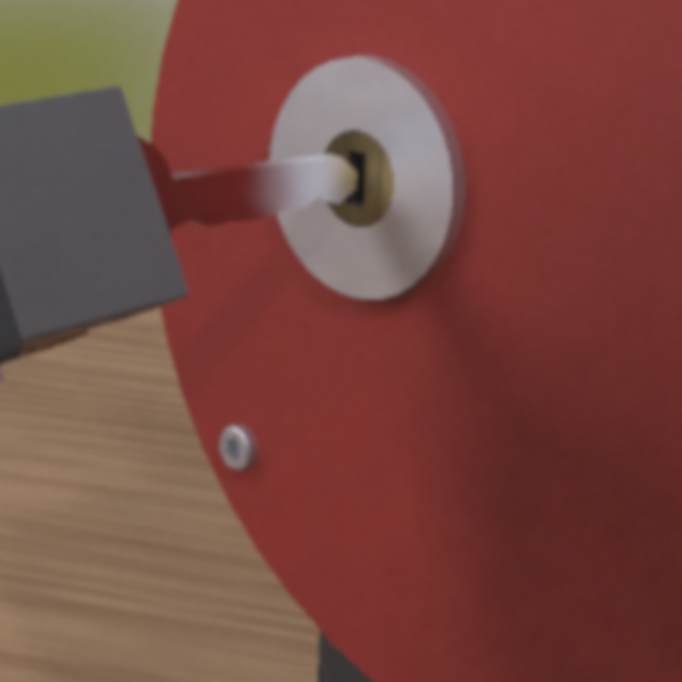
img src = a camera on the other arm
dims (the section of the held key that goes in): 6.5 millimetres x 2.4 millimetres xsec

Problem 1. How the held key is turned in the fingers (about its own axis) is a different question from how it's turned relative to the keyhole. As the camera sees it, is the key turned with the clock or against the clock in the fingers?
with
